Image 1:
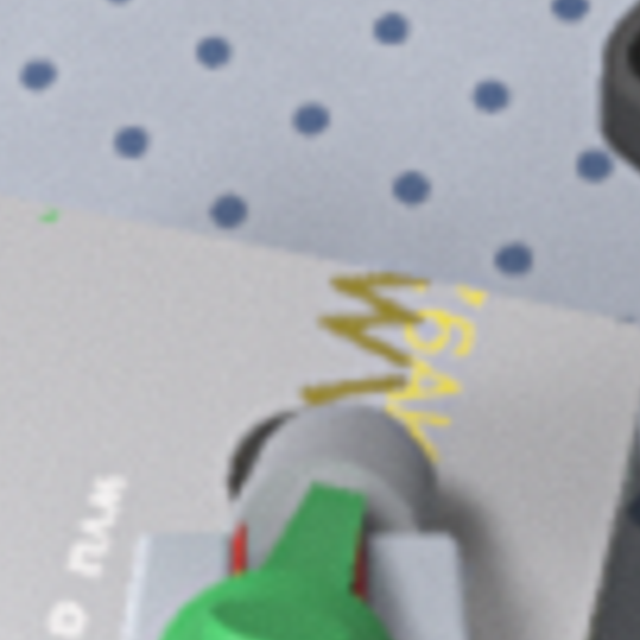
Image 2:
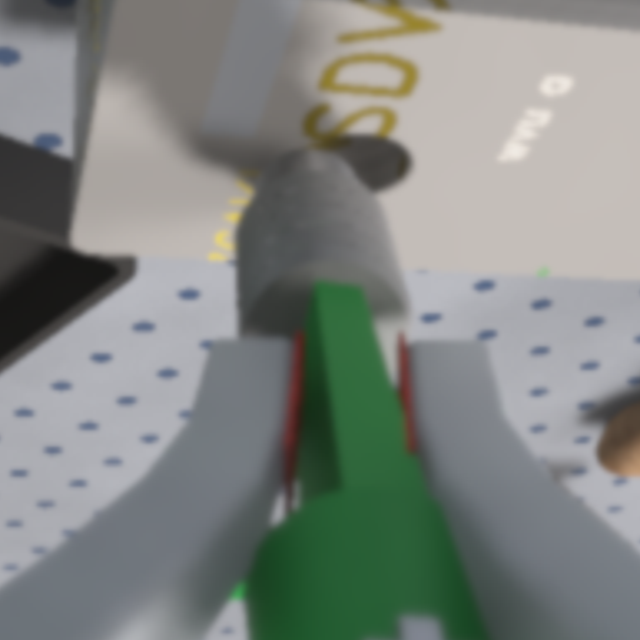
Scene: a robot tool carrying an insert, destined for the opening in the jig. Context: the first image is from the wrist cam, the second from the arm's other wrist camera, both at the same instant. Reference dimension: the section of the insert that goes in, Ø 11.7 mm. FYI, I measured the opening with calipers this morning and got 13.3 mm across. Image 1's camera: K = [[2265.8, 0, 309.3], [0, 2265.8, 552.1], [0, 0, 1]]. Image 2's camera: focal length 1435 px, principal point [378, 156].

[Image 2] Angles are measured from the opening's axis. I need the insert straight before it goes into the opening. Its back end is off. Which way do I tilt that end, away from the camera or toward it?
Away from the camera.

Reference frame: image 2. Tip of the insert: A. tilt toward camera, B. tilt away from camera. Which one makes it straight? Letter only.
A

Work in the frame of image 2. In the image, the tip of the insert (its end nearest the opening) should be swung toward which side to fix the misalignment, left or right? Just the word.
right

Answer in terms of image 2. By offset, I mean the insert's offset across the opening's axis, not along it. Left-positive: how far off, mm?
5.1 mm

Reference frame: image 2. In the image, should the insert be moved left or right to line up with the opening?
Right

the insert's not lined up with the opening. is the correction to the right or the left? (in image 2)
to the right
